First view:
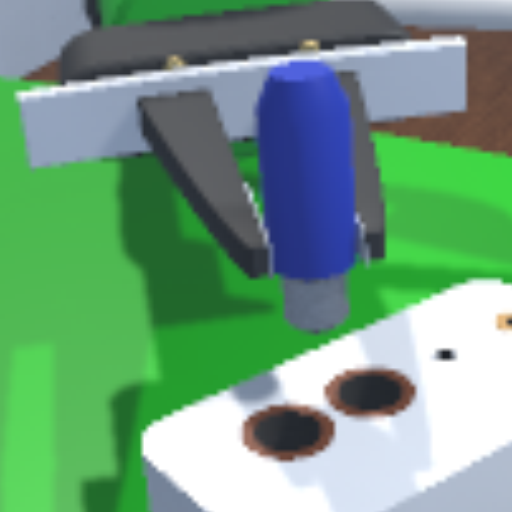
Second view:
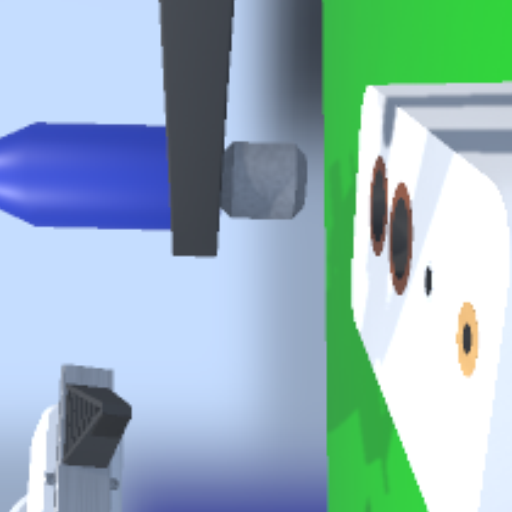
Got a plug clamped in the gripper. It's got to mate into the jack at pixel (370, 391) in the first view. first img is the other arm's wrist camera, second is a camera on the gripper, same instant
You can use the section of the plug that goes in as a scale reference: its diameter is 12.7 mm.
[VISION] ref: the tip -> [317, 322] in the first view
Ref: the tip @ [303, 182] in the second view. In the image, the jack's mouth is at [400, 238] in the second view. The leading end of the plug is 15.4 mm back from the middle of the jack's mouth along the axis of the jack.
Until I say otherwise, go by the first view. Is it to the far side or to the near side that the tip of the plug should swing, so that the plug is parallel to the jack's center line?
far side
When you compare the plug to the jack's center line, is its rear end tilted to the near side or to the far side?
far side
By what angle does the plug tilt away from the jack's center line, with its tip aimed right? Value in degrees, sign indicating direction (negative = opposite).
2
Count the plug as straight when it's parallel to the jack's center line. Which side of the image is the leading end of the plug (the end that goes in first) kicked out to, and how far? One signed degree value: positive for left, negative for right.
-2°
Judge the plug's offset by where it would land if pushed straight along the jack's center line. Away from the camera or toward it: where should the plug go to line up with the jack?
Toward it
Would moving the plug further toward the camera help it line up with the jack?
Yes
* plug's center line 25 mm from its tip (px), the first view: [309, 207]
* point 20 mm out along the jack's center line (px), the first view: [369, 307]
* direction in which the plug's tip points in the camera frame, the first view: [0.06, 0.84, 0.54]
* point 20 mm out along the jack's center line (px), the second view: [278, 240]
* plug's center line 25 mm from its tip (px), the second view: [155, 178]
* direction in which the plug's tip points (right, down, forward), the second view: [1.00, 0.03, -0.03]
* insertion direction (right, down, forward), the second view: [1.00, -0.01, -0.04]
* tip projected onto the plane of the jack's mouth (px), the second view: [396, 180]
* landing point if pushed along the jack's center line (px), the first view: [319, 386]
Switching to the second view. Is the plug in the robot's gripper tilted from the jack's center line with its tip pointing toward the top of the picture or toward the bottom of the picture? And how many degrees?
2° down
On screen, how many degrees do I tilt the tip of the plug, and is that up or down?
2°, up
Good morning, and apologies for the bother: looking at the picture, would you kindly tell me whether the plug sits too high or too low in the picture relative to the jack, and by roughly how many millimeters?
Too high, by 9.6 mm
